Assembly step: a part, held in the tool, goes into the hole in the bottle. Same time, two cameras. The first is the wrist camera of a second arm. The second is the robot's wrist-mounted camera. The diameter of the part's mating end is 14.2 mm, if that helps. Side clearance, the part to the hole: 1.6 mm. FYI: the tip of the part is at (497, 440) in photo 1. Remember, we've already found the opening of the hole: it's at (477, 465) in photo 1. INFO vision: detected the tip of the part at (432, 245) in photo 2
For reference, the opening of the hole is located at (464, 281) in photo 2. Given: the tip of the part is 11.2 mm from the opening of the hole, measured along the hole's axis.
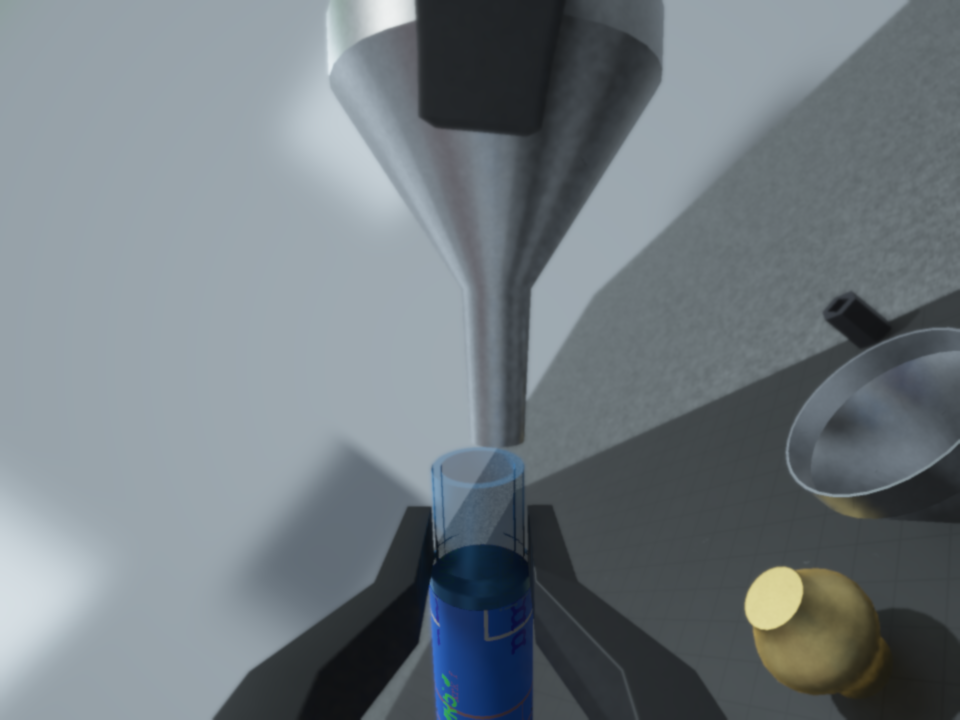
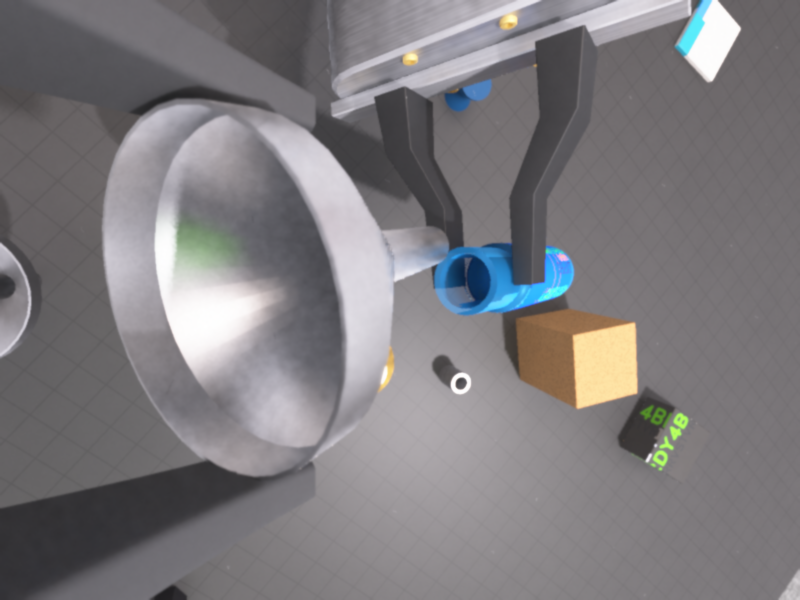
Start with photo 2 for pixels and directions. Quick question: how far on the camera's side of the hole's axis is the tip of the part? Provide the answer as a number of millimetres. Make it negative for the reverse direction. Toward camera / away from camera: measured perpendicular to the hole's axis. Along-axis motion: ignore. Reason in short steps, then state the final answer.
Photo 2: leading end at (432, 245), hole at (464, 281)
Photo 1: leading end at (497, 440), hole at (477, 465)
Let g be the gap along the axis, d the offset away from photo 2's camera, and s the offset downward in photo 2
s ≈ -11.3 mm
In photo 2 it looks 8.4 mm out along the axis: 0.42 g + 0.9 d + 0.08 s = 8.4
In photo 1 it looks 5.1 mm out along the axis: 0.9 g - 0.04 d + 0.43 s = 5.1
Solving: g = 11.3 mm, d = 5.1 mm
Answer: -5.1
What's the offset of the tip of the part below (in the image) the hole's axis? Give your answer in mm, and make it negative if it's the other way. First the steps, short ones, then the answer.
Leading end at (432, 245), hole at (464, 281)
Gap along the axis ≈ 11.2 mm
Pushed straight in, it lands at (449, 246)
Its miss has a component of 35.5 px up in the image
Scale that way ≈ 3.15 px/mm
Offset = 35.5 / 3.15 = 11.3 mm
Answer: -11.3
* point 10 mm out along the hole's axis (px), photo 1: (476, 425)
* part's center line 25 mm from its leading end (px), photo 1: (496, 319)
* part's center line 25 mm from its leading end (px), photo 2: (384, 257)
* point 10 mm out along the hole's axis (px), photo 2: (450, 282)
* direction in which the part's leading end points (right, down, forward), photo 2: [0.56, -0.21, 0.81]
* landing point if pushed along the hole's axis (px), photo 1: (498, 489)
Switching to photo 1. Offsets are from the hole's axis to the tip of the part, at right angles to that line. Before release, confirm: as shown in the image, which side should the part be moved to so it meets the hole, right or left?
Left
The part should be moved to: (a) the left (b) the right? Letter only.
a
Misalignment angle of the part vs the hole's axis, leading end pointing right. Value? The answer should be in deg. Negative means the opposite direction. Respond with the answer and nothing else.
-1
